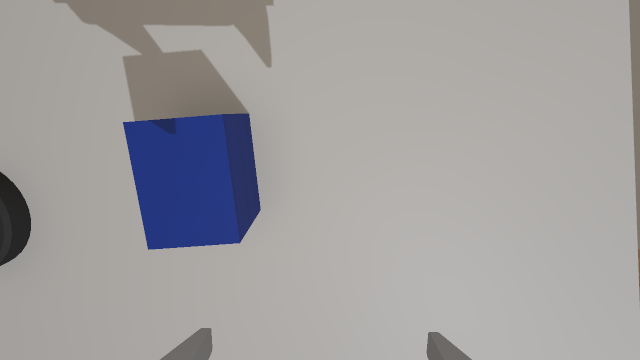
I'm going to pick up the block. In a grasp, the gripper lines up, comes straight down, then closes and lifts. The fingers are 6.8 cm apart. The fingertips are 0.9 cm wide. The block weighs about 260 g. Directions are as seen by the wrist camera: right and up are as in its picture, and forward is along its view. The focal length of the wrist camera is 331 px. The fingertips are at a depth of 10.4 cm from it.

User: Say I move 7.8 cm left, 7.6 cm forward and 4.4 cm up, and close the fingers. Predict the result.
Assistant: The fingers miss it, and close on air.

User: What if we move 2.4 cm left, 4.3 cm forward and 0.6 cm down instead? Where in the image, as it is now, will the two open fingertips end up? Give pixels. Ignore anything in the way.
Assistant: (188, 306) and (341, 309)

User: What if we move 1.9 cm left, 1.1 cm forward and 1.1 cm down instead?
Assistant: (167, 355) and (361, 359)
